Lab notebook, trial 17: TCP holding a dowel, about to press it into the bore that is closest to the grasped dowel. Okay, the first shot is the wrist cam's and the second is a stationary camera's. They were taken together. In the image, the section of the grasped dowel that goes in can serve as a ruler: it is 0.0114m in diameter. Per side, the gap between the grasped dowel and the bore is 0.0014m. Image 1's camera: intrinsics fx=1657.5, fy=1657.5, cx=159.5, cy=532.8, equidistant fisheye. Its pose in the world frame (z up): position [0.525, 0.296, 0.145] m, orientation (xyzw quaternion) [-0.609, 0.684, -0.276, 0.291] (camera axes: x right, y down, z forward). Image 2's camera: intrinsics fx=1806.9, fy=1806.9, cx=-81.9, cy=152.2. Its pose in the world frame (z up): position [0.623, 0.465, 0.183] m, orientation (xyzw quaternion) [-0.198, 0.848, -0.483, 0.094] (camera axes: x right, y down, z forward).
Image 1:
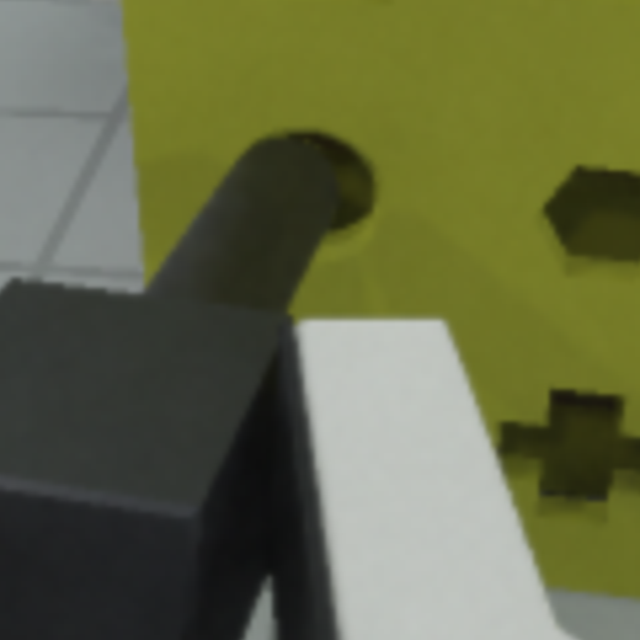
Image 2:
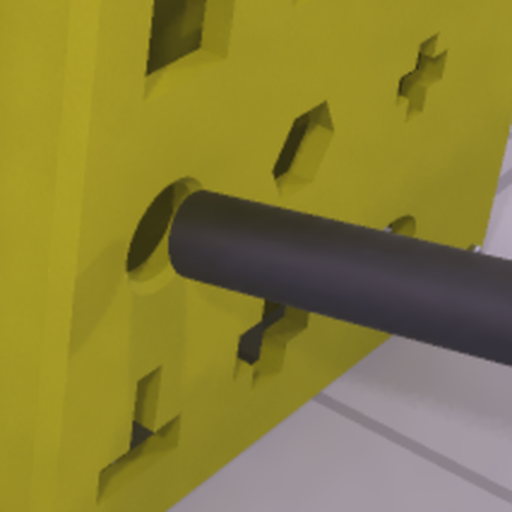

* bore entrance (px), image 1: (308, 196)
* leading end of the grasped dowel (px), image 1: (283, 191)
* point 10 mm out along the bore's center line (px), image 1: (291, 247)
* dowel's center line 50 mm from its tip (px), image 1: (162, 393)
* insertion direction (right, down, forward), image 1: [0.24, -0.67, 0.70]
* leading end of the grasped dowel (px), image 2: (195, 234)
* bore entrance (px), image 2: (166, 236)
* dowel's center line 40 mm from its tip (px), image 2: (487, 307)
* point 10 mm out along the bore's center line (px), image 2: (229, 268)
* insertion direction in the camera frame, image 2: [-0.72, -0.38, 0.59]
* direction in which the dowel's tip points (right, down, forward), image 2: [-0.71, -0.17, 0.69]
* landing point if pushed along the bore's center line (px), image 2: (162, 217)
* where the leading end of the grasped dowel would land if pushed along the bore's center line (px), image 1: (292, 165)

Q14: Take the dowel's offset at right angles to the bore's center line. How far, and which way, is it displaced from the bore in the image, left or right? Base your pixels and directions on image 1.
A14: 2.6 mm left

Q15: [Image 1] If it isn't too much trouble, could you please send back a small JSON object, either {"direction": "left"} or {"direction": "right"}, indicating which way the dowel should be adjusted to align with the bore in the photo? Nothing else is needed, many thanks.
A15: {"direction": "right"}

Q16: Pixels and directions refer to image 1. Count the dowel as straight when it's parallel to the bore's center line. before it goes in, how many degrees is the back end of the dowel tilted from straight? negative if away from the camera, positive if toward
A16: +12.7°

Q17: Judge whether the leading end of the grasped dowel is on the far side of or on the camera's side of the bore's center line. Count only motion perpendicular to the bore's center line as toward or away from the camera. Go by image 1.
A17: camera's side

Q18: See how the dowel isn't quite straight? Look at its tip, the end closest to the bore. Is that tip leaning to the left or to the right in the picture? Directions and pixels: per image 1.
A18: Right

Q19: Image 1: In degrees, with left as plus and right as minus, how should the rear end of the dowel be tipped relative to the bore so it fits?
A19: -3.7°

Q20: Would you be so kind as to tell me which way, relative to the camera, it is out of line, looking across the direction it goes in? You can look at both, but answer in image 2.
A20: Toward the camera

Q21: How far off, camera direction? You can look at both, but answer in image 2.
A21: 3.6 mm too close to the camera.
